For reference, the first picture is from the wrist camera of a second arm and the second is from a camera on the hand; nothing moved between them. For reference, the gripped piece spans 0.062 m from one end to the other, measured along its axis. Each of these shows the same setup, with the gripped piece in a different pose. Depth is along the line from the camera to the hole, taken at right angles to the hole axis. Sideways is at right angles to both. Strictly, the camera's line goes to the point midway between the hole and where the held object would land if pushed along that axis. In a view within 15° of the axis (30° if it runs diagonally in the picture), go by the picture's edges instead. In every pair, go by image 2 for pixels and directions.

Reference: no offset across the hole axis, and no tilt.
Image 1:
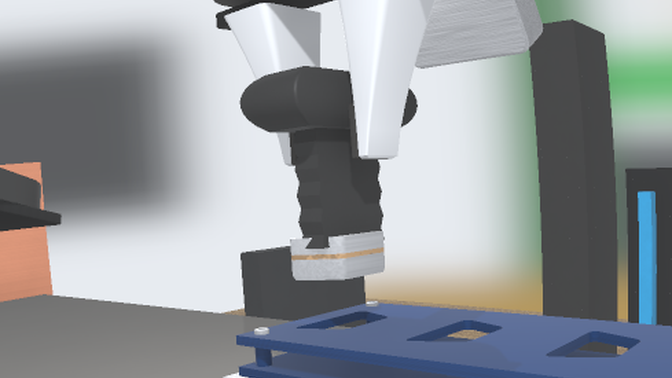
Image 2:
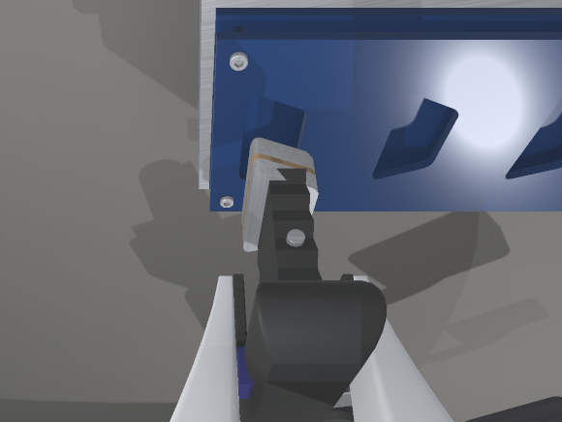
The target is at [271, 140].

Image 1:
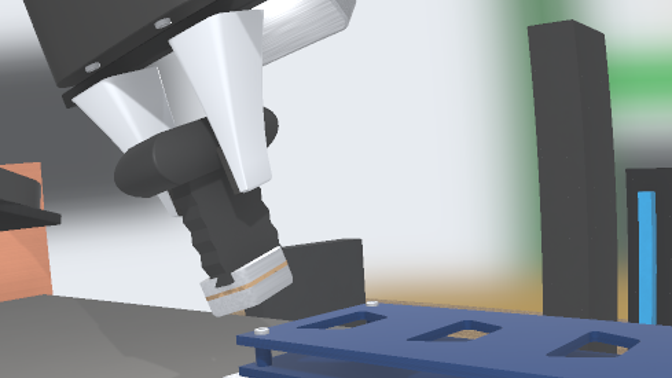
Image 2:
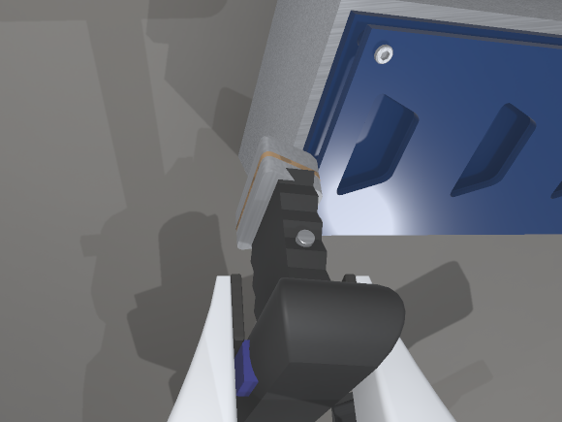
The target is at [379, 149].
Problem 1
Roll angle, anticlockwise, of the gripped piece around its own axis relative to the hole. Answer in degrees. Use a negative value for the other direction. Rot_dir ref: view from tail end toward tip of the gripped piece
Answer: 3
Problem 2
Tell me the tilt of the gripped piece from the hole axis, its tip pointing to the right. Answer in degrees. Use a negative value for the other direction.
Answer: 18

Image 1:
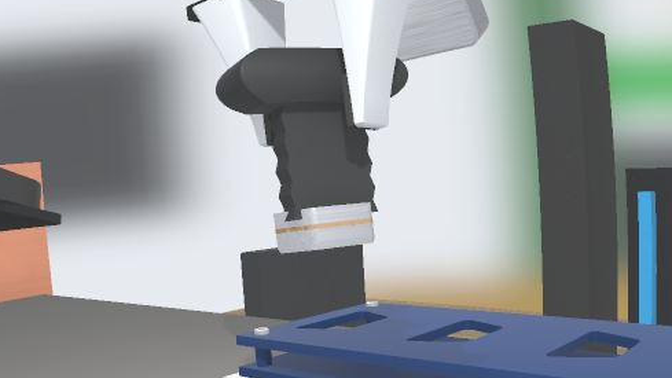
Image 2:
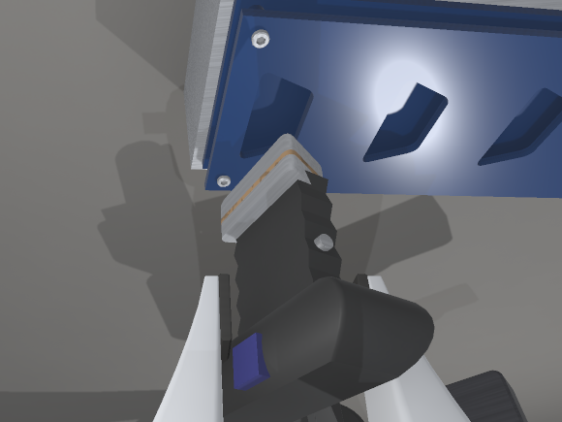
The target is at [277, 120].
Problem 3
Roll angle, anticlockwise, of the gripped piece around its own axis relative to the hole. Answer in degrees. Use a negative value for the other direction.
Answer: -21
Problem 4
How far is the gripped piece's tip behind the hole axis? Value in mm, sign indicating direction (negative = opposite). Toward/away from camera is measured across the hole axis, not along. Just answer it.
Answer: -2.0
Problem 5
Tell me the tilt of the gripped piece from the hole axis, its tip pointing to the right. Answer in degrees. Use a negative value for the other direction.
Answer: 4
